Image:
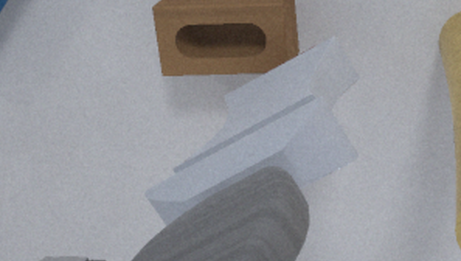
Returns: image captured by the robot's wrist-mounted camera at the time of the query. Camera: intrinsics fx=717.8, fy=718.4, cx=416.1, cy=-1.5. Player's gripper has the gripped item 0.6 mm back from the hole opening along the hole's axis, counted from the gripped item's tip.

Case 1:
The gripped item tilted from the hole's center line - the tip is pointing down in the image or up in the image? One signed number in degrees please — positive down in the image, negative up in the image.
+3
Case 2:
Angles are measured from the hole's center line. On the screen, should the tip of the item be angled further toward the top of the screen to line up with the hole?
Yes
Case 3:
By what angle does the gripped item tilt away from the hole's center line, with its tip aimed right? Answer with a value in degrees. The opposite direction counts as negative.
-1
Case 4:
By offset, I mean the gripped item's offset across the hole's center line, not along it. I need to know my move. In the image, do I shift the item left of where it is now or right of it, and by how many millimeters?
Left of it, 16.0 mm
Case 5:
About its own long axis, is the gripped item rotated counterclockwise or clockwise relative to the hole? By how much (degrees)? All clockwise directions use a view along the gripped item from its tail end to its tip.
counterclockwise, 27°
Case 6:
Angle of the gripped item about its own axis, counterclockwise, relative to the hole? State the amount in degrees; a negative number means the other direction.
+27
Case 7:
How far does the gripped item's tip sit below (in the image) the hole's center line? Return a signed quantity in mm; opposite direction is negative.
+6.3
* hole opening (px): (220, 40)
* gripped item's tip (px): (299, 71)
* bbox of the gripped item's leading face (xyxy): [262, 44, 336, 97]
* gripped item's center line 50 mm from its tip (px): (243, 190)
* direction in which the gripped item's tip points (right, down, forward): [0.00, -0.23, 0.97]
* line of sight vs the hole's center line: 25°
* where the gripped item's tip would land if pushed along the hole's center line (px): (300, 69)
